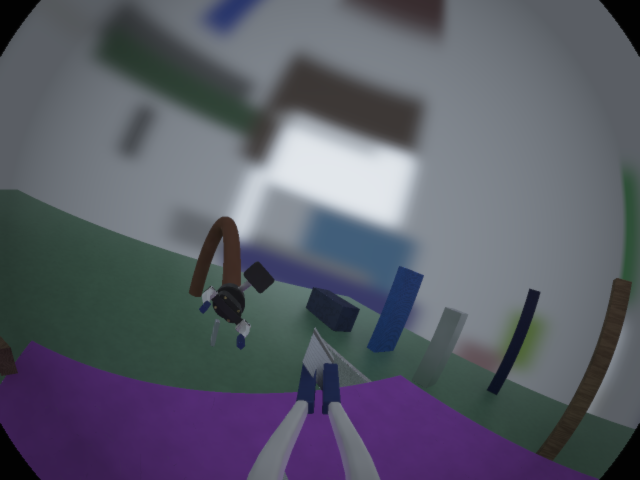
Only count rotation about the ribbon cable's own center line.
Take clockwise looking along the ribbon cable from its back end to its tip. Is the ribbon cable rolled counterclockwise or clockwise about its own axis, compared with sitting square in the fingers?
Counterclockwise
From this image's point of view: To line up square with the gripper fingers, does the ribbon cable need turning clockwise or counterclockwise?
Clockwise
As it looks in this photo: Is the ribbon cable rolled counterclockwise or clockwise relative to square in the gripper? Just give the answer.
Counterclockwise
